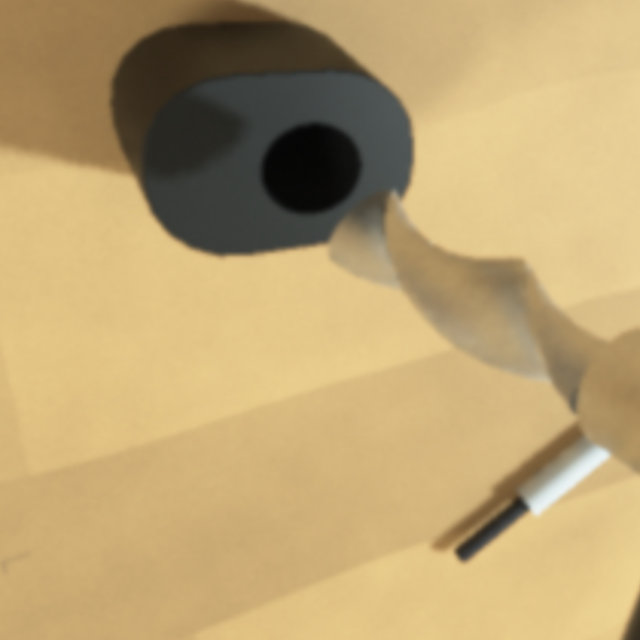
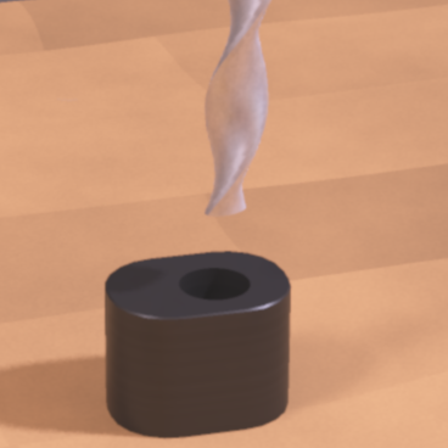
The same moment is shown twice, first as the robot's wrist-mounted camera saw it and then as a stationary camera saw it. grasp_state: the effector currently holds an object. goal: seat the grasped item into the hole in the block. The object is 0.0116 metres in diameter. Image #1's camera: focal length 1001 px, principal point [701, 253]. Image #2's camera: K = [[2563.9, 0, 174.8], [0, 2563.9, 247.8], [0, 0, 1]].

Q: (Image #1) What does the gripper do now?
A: Swing the object's rear end 8° to the left and 5° toward the bottom of the picture, pivoting on its leading end. Move the object 1 mm to the left and 2 mm toward the top of the picture. Then slide it straight in.
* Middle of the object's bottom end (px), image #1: [362, 225]
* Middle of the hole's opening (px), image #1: [312, 169]
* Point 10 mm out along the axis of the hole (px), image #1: [335, 197]
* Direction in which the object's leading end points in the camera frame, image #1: [-0.68, -0.29, 0.68]
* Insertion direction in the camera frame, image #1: [-0.57, -0.42, 0.71]
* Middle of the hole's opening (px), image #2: [214, 283]
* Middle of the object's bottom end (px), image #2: [225, 209]
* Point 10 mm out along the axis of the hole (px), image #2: [215, 235]
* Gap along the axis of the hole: 16 mm
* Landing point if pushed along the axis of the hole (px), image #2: [224, 286]
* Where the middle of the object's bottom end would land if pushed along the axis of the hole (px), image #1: [323, 179]
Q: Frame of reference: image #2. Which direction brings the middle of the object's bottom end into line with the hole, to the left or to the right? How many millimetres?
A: Left, 2 mm
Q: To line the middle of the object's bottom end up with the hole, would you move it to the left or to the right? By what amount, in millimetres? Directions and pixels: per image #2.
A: Left, 2 mm
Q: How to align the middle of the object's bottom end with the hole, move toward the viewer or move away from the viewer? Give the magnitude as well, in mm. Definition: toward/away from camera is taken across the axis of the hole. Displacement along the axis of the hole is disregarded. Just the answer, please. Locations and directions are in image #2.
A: Away, 1 mm
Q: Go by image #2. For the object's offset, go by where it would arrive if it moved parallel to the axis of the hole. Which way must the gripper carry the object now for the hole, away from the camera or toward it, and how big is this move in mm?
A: Away from the camera, 1 mm.
